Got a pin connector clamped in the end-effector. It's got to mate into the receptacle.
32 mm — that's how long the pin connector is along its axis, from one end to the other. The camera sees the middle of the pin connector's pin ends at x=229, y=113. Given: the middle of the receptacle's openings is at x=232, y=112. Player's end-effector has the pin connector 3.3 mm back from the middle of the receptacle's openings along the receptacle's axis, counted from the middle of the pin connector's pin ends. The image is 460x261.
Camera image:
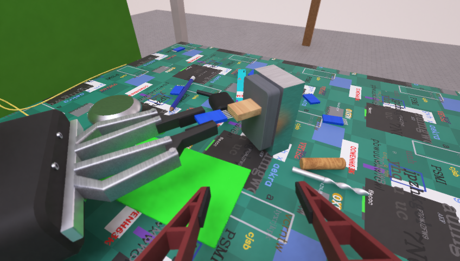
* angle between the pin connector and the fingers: 5°
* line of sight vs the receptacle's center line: 66°
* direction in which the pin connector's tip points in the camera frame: [0.89, -0.25, 0.39]
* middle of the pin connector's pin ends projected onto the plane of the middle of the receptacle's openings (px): x=232, y=112
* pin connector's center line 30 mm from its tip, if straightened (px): x=199, y=122
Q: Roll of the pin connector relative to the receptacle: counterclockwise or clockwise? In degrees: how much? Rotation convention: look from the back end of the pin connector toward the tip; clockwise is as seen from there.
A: Can't tell exactly from this view: probably between 14° clockwise and 19° counterclockwise. I'd look again from closer, or from another side.
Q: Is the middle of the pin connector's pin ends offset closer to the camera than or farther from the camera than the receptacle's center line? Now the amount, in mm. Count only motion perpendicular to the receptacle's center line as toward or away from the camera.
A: Unclear from this view: probably between 3.0 mm closer and 7.0 mm farther. A closer look or another angle would help.
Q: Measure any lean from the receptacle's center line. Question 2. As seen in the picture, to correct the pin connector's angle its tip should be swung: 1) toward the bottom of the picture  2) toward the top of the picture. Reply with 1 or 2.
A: 2
